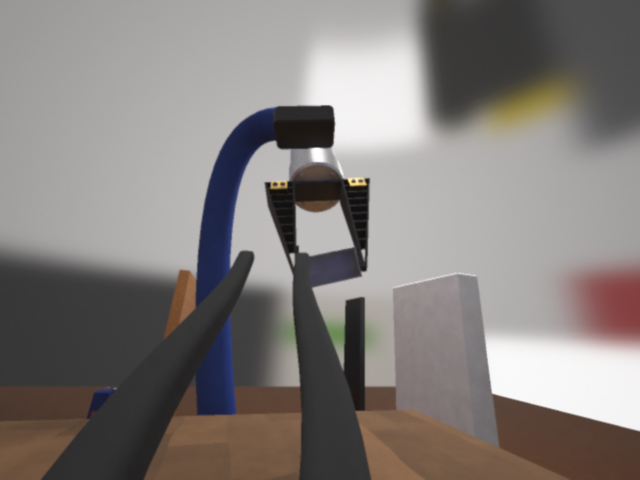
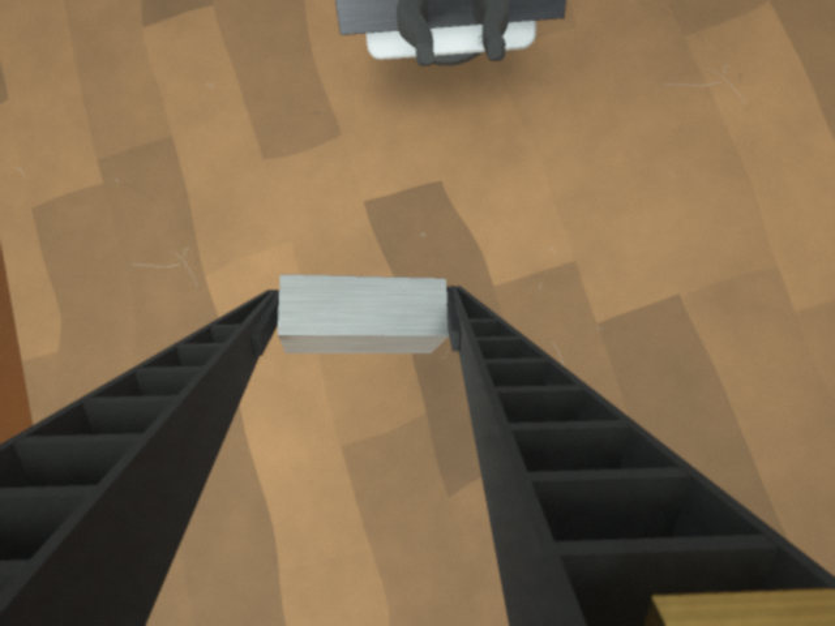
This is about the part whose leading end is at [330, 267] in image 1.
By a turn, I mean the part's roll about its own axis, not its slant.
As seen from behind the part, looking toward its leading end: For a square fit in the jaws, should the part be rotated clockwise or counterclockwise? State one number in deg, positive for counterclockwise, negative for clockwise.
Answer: +9
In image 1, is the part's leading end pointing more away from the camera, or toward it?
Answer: toward
